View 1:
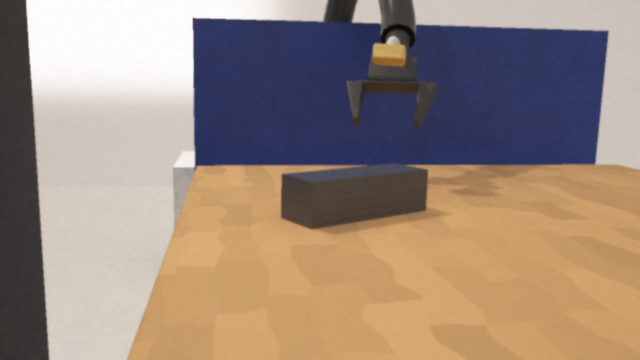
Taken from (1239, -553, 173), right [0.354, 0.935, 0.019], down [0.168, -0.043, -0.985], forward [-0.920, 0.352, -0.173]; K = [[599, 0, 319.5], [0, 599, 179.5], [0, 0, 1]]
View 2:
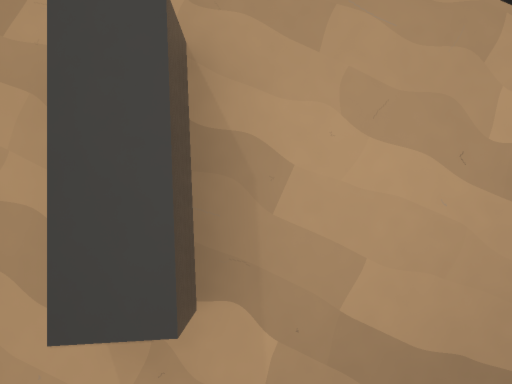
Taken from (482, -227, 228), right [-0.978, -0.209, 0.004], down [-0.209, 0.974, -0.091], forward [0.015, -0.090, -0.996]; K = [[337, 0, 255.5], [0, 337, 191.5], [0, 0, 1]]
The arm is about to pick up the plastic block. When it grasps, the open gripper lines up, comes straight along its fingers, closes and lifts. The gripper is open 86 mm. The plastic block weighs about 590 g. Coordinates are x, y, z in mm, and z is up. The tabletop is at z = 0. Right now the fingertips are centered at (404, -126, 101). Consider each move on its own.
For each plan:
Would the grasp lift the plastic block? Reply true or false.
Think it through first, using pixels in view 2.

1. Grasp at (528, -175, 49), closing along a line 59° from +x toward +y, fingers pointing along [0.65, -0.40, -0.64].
Open fingertips: (86, 367) and (204, 243)
Their height above the table: 49 mm
Way in: clear.
The fingers overlap it by 19 mm from their tips.
They meet a corner or a slope.
That's too steep for friction to hold.
Answer: false

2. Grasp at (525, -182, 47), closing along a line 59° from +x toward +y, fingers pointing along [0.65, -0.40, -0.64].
Open fingertips: (96, 352) and (212, 230)
Their height above the table: 47 mm
Way in: clear.
The fingers overlap it by 21 mm from their tips.
They meet a corner or a slope.
That's too steep for friction to hold.
Answer: false
